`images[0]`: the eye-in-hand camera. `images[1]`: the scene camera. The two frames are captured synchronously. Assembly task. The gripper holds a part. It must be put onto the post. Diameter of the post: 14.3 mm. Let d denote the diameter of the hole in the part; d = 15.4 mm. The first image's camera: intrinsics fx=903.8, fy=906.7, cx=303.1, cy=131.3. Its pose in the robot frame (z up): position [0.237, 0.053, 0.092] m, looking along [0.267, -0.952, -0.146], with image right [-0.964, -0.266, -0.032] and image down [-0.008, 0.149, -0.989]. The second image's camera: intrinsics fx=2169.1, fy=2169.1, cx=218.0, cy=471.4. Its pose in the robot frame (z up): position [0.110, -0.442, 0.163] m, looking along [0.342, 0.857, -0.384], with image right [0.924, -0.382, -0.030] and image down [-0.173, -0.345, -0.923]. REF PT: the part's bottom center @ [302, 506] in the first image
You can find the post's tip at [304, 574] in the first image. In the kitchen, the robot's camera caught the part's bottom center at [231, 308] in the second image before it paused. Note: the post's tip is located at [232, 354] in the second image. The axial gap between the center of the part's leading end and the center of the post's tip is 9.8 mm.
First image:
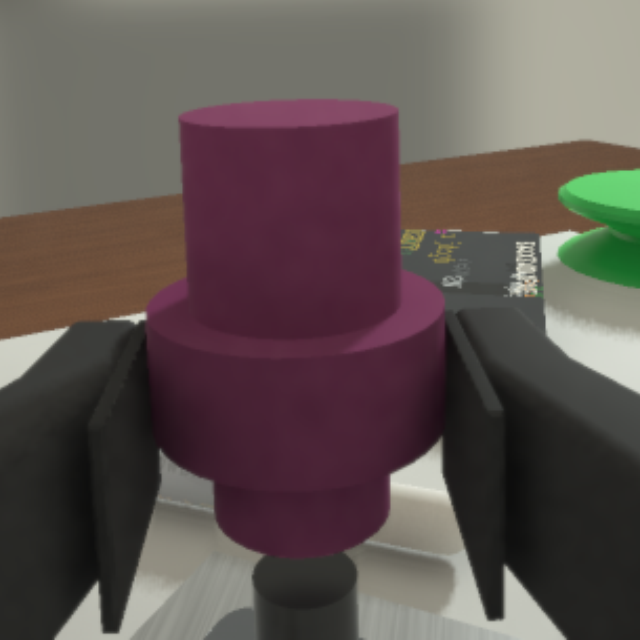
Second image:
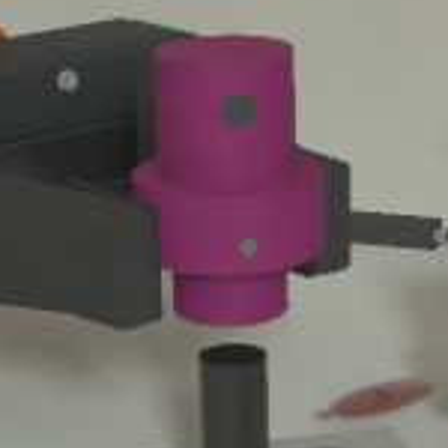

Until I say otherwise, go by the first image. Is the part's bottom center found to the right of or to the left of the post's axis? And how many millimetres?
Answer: 0.0 mm

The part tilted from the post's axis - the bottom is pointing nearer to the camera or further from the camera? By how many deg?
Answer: 0 degrees
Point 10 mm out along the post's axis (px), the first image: [302, 505]
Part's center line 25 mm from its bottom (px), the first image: [296, 326]
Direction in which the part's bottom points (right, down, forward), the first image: [0.03, 0.99, 0.15]
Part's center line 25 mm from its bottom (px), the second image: [227, 189]
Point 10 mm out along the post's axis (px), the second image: [231, 308]
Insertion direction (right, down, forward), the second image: [0.03, 0.92, 0.38]
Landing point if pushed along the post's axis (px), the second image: [232, 354]
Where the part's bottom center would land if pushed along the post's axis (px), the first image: [304, 574]
